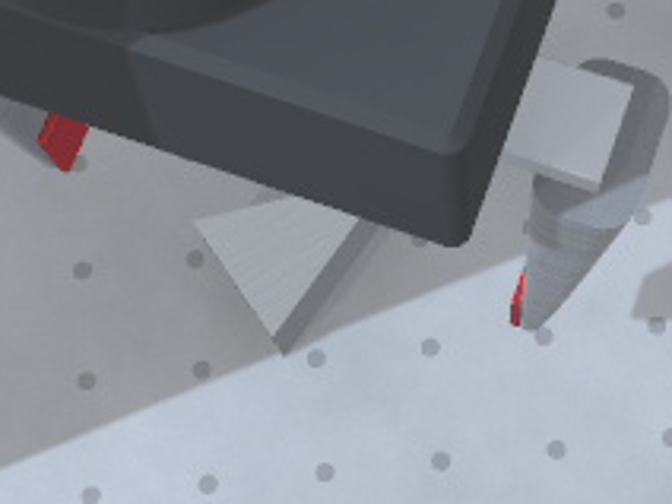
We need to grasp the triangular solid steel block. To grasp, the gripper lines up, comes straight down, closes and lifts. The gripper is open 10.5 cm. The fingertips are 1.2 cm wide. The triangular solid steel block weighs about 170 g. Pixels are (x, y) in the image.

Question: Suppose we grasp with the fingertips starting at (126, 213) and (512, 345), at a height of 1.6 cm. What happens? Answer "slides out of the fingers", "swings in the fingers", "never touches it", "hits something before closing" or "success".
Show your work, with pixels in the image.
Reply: Way in: clear.
The fingers overlap it by 0.9 cm from their tips.
Width at the pads: 3.5 cm
Once gripped, the pads press on it about 5° from head-on.
Weight: about 170 g
Center of mass: (292, 255), 0.8 cm horizontally from the middle of where it's gripped
The pads can hold that.
Answer: success
